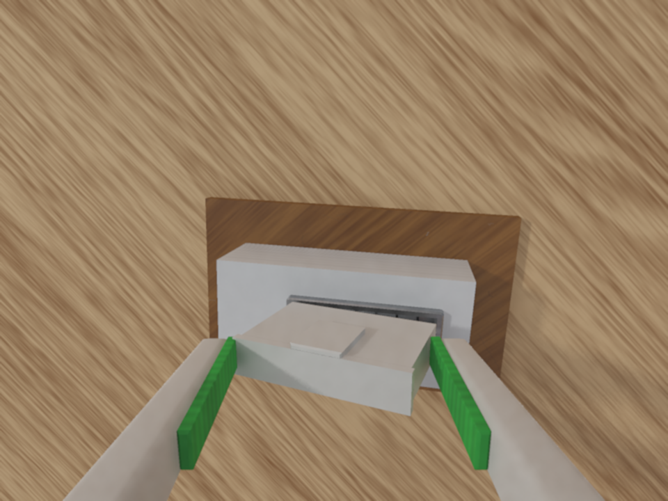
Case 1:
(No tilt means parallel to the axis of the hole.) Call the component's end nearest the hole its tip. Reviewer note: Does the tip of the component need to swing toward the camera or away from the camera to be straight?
The tip needs to swing 4° away from the camera.

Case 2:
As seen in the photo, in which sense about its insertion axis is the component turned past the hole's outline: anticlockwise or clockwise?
anticlockwise

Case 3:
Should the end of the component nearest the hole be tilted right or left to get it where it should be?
left

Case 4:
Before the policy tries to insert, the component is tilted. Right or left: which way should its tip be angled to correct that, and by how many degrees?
Left, 13 degrees

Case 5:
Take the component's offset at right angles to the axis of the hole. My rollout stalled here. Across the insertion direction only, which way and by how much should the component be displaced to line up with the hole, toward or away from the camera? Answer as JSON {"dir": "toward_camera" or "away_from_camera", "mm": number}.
{"dir": "away_from_camera", "mm": 2.4}

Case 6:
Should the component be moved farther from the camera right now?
Yes

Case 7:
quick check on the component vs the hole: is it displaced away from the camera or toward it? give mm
toward the camera, 2.4 mm
